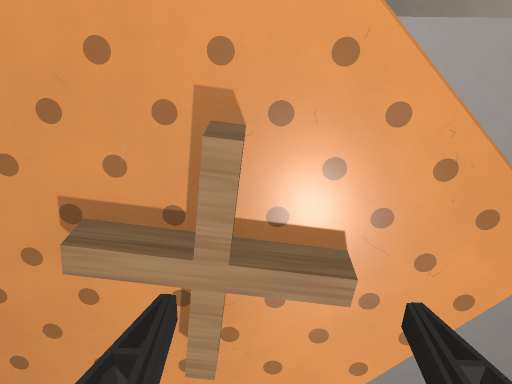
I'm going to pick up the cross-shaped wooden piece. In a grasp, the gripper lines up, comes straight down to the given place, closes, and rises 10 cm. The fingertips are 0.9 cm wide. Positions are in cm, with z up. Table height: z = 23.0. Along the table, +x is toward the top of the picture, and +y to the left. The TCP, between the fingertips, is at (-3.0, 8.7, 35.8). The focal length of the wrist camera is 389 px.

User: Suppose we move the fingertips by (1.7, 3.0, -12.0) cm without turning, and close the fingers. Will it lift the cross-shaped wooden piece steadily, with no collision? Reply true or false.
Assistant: true

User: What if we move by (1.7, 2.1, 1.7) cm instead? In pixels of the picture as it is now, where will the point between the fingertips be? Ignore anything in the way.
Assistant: (204, 305)
